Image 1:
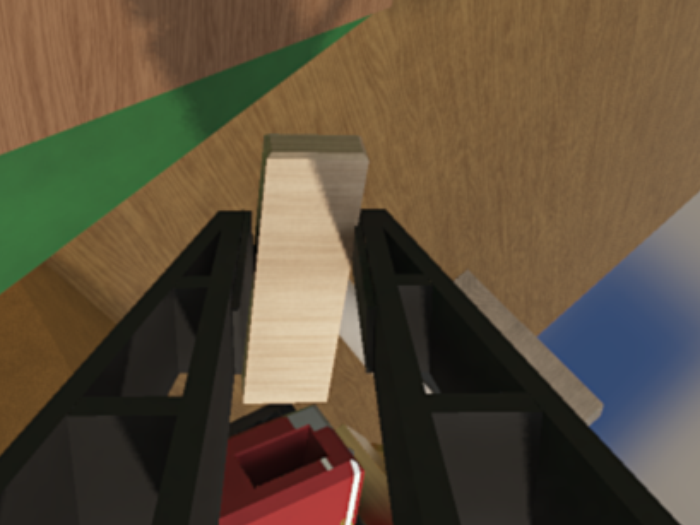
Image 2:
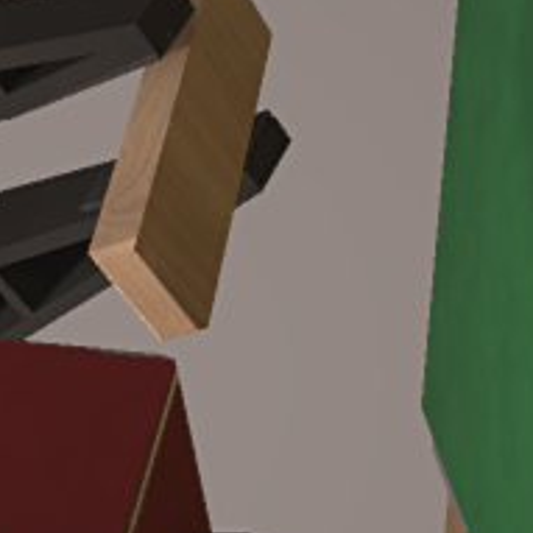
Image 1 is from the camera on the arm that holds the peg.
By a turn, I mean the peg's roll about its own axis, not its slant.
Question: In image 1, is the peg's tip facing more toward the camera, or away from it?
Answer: away

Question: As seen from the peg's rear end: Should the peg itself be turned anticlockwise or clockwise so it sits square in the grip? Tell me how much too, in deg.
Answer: clockwise, 6°

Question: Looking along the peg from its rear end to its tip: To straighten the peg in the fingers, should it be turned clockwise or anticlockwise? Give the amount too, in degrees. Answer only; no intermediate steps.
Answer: clockwise, 6°

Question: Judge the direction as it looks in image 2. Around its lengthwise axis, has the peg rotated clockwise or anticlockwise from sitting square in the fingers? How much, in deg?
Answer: clockwise, 6°
